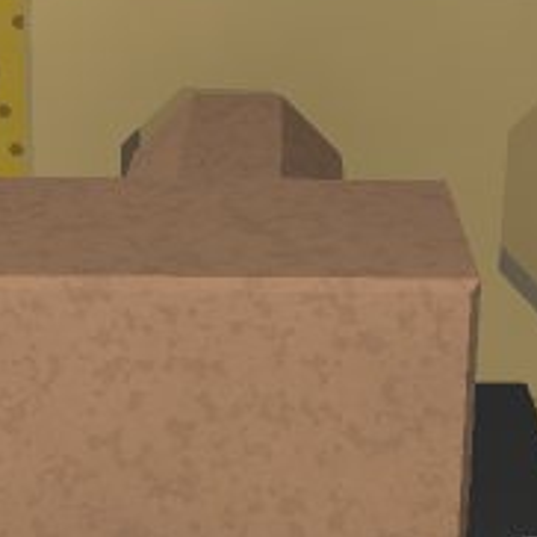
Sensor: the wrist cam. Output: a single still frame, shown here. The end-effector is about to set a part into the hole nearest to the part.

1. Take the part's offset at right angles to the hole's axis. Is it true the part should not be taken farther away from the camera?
No

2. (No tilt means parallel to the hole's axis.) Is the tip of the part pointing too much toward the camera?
Yes

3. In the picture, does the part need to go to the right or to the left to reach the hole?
It needs to go to the left.

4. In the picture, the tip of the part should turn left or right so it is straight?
right

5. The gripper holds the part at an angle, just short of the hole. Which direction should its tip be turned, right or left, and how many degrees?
Right, 2 degrees

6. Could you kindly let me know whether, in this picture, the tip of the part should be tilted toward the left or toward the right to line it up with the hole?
The tip should be tilted toward the right.
